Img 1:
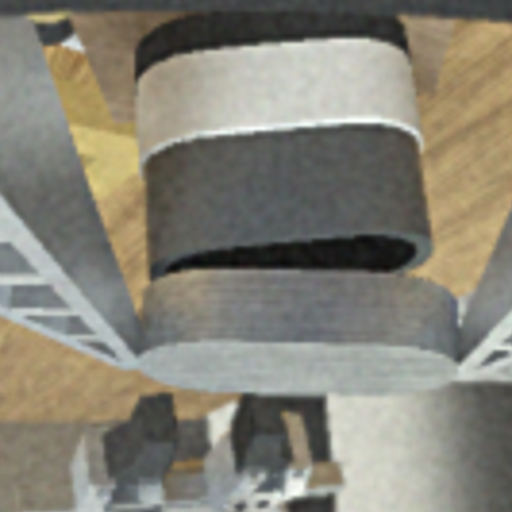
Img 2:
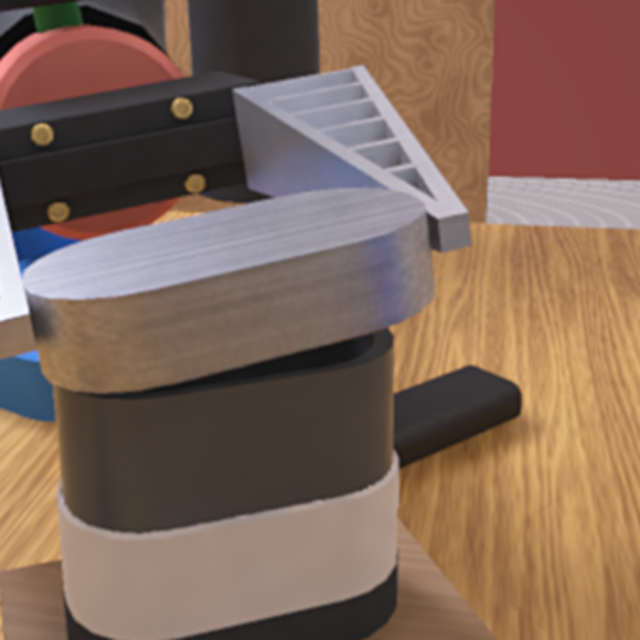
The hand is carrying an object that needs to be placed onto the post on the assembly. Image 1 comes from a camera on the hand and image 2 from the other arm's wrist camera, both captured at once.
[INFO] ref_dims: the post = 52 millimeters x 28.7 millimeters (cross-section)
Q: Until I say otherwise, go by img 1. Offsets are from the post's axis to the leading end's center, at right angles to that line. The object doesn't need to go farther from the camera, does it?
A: No, it doesn't.

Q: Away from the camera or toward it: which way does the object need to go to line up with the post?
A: toward

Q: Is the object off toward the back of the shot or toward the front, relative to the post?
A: Toward the back

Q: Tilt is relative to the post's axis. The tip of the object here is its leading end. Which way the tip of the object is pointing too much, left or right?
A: It points too much to the right.

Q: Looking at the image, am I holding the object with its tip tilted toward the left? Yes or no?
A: No

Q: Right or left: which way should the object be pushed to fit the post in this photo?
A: It should be pushed to the left.

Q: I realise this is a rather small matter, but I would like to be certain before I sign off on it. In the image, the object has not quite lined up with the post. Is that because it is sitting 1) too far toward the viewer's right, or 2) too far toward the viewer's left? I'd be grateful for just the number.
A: 1

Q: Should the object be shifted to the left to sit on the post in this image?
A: Yes

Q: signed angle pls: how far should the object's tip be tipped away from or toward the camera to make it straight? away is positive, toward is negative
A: -3.8°

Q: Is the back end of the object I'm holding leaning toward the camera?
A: Yes.
